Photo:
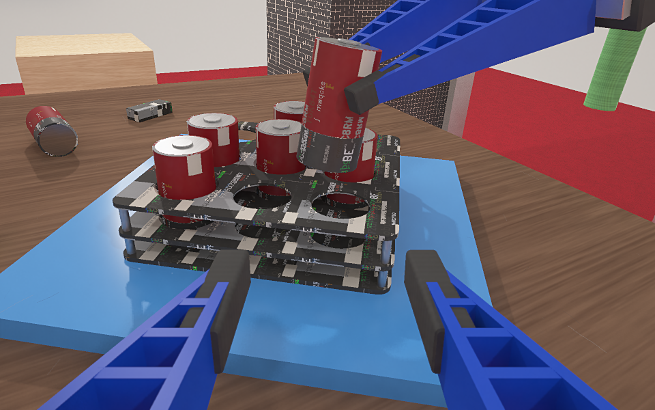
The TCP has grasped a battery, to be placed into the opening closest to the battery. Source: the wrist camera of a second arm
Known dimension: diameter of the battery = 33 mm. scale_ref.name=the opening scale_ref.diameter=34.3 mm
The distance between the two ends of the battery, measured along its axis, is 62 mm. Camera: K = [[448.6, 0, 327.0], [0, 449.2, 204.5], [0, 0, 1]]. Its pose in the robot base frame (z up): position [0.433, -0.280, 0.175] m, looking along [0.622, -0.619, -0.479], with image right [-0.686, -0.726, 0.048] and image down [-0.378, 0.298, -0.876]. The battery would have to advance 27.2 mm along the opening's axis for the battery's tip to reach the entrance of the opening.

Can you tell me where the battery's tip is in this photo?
(326, 161)

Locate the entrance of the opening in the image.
(340, 202)

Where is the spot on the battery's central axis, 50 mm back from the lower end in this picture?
(344, 66)

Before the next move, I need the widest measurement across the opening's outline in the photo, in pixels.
59 px

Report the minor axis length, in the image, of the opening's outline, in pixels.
28 px

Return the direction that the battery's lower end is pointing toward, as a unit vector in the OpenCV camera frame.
[-0.18, 0.89, 0.41]

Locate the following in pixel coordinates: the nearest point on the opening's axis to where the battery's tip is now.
(344, 158)

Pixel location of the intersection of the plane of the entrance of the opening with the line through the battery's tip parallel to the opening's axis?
(324, 205)

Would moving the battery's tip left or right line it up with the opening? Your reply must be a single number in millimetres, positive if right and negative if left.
9.4

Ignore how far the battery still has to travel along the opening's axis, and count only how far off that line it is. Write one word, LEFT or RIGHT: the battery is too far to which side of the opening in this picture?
LEFT

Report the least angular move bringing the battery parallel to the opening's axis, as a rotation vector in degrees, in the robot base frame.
[-8, 2, 0]

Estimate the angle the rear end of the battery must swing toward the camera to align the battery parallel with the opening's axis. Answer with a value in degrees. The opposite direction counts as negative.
4

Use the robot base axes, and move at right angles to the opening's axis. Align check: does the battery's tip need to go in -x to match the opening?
Yes

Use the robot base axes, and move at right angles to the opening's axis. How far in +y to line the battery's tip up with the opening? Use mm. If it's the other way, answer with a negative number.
-10.3

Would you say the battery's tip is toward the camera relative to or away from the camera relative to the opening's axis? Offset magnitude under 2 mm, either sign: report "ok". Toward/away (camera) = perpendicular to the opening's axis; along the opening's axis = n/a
Toward

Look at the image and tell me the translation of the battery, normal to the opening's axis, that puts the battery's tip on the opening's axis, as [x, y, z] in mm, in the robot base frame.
[-3.1, -10.3, 0.0]

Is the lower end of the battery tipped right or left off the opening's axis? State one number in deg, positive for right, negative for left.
-7

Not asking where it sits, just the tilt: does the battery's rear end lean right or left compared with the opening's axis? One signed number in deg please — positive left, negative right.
-7
